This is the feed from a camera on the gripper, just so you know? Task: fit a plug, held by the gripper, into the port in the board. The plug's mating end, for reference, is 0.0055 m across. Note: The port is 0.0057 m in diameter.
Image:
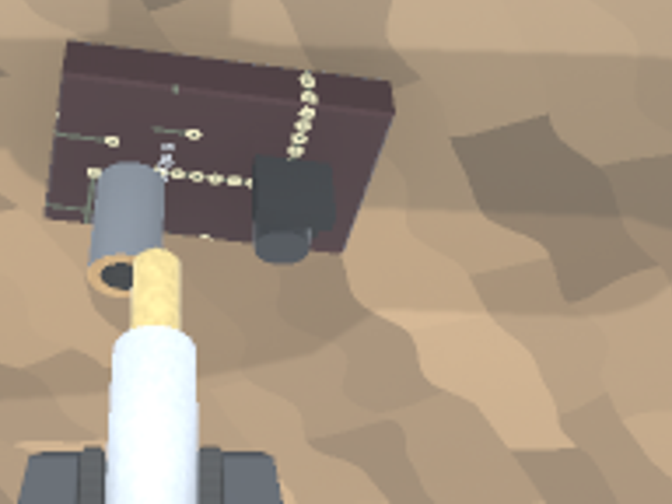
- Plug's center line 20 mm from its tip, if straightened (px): (145, 454)
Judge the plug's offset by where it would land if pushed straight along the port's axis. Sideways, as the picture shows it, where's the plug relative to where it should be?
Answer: Too far right
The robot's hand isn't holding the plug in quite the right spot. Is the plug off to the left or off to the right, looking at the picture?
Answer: It's off to the right.
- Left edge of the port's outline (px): (100, 274)
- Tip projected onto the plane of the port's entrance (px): (156, 255)
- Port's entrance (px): (123, 276)
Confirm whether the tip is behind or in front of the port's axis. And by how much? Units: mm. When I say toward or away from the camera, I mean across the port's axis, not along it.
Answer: In front, 4.7 mm
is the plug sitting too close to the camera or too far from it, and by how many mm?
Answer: too close to the camera, 4.7 mm
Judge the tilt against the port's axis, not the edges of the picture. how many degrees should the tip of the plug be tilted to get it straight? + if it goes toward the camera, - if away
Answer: +6°
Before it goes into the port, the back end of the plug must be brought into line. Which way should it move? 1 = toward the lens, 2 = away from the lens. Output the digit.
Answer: 2
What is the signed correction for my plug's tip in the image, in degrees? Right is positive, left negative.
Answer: 2°
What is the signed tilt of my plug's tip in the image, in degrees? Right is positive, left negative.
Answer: -2°
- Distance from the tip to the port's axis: 6.0 mm
